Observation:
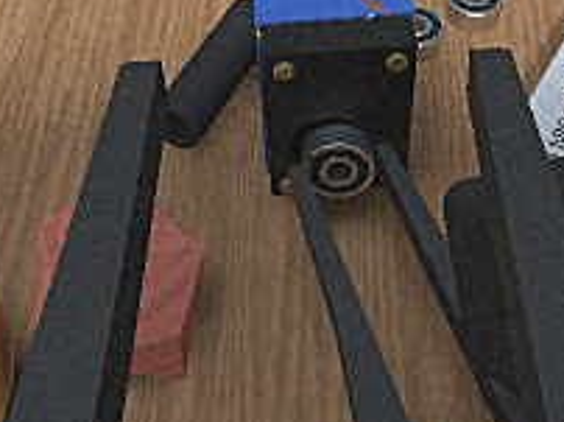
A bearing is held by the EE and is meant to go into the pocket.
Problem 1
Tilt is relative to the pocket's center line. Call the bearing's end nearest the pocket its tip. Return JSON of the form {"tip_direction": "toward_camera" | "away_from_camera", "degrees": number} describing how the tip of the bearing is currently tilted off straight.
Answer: {"tip_direction": "away_from_camera", "degrees": 8}
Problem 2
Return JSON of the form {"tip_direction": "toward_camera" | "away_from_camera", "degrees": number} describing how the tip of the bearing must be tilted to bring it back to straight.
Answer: {"tip_direction": "toward_camera", "degrees": 8}
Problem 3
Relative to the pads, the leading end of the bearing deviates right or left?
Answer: right
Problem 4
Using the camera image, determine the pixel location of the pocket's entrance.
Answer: (326, 144)
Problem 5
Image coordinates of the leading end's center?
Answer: (337, 151)
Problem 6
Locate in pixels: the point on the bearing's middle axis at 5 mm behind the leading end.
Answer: (338, 163)
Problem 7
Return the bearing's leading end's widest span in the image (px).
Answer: 71 px
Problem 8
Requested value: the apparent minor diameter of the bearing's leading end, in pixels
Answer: 53 px
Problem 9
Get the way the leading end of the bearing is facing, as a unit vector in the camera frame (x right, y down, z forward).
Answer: [-0.03, -0.64, 0.77]
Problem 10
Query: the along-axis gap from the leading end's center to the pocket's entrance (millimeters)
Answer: 2.7 mm
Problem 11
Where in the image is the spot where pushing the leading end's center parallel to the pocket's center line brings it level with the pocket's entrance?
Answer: (336, 144)
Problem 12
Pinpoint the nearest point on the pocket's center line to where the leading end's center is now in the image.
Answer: (327, 151)
